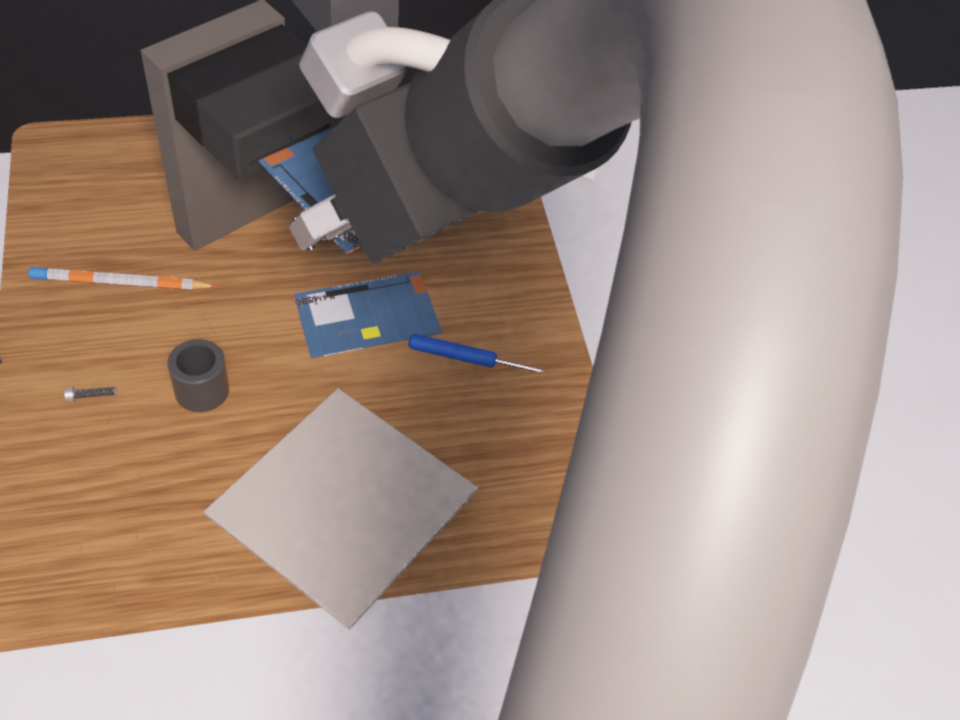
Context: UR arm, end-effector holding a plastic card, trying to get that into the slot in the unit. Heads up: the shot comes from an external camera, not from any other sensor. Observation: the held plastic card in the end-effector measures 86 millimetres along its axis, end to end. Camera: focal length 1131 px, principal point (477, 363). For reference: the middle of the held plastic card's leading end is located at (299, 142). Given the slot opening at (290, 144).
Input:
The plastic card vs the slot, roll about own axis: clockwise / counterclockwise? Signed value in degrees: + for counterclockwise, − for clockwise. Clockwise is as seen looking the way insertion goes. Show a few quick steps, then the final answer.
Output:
Across its tip, its midline runs from (260, 159) to (337, 126)
Matched to the slot, that would run from (260, 160) to (337, 125)
So it's rolled about 1° clockwise
Answer: -1
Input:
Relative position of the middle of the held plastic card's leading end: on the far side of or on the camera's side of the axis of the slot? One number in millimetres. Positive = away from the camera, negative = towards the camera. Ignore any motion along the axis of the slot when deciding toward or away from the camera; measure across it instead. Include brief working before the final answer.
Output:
Tip at (299, 142), slot at (290, 144)
Gap along the axis ≈ 9.1 mm
Pushed straight in, it lands at (290, 133)
Its miss has a component of 7.2 px towards the camera
Scale that way ≈ 1.14 px/mm
Offset = 7.2 / 1.14 = 6.3 mm
Answer: -6.3
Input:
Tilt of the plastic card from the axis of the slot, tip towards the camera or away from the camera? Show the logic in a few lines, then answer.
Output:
If it were straight, the plastic card would be seen about 52° from end-on
It's seen about 49° from end-on
Its rear end leans 52 - 49 = 3° towards the camera, so its tip points away from the camera
Answer: away
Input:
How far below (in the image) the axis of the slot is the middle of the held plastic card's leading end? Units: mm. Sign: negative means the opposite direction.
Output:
-4.1
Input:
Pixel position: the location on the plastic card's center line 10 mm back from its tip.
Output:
(309, 152)
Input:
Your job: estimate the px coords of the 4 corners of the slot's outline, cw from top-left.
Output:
(249, 162), (330, 122), (330, 126), (249, 166)
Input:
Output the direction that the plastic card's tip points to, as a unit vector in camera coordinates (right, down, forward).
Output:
[-0.62, -0.64, 0.45]
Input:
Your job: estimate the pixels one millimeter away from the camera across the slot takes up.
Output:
1.1
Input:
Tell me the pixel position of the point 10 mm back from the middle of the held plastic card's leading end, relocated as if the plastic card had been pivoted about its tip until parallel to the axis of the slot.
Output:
(310, 152)
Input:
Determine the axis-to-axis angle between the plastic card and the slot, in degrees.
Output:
3
